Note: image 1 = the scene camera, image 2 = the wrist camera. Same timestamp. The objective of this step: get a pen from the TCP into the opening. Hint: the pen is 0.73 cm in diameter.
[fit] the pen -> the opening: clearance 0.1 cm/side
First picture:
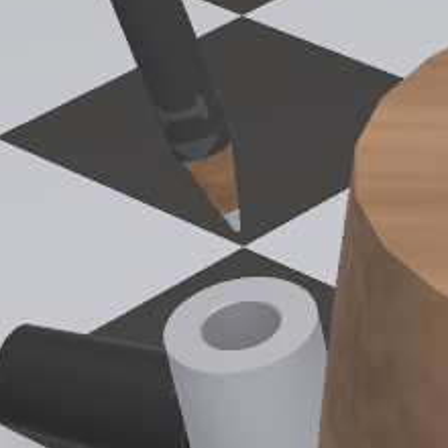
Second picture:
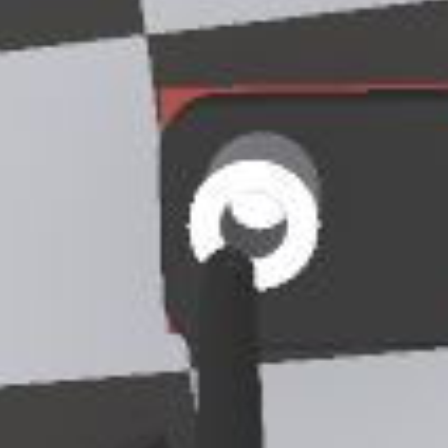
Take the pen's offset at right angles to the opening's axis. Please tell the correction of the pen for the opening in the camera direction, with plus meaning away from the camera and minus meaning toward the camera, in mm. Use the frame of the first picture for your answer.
-2.4 mm
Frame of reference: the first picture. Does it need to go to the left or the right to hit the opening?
left
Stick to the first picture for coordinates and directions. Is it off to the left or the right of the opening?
right
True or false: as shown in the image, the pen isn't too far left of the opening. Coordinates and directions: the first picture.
True
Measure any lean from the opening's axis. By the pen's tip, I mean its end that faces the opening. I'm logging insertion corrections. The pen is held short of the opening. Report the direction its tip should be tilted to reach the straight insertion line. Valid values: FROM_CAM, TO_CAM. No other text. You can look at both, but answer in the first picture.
FROM_CAM
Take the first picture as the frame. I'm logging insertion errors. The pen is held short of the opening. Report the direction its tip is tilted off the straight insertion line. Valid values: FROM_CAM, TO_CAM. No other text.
TO_CAM
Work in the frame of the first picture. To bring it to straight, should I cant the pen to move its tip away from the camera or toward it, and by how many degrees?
Tip away from the camera, 7°
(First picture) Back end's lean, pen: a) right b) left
b
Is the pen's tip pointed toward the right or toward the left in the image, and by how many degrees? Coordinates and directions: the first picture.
Toward the right, 8°
